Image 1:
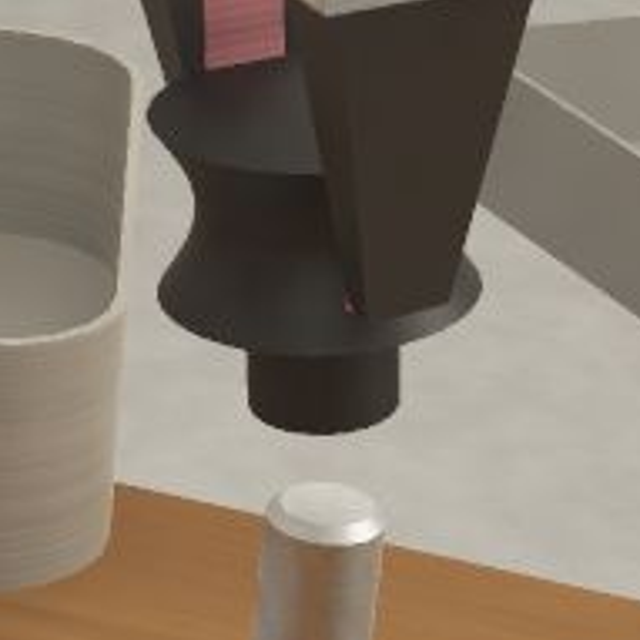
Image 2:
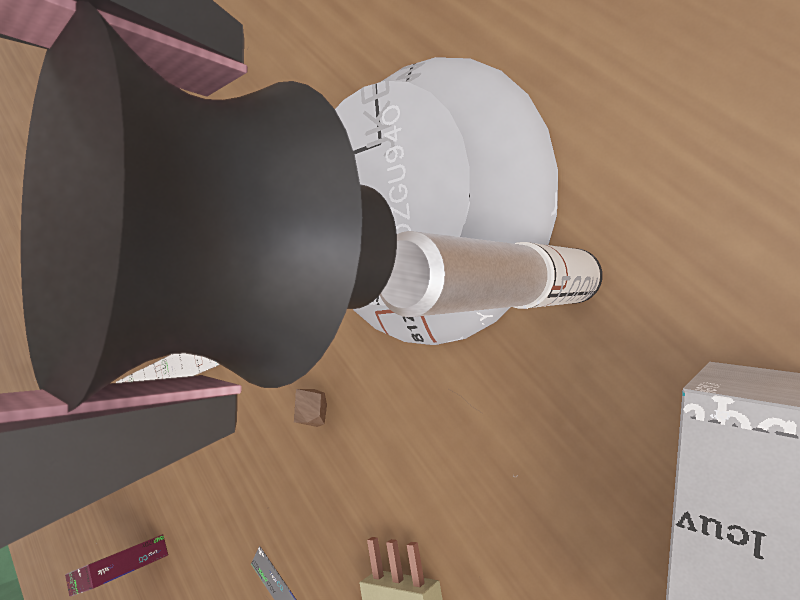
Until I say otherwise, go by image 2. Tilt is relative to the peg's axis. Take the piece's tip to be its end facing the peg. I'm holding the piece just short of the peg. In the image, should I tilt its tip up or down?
Up
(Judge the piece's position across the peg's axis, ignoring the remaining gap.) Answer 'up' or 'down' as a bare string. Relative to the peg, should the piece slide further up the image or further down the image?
down
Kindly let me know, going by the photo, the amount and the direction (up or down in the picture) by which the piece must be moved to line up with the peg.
Down, 5 mm
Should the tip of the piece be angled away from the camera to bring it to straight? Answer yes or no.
yes
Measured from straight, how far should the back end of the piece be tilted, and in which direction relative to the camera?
7°, toward the camera
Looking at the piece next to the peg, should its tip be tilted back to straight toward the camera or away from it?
Its tip should be tilted back away from the camera.
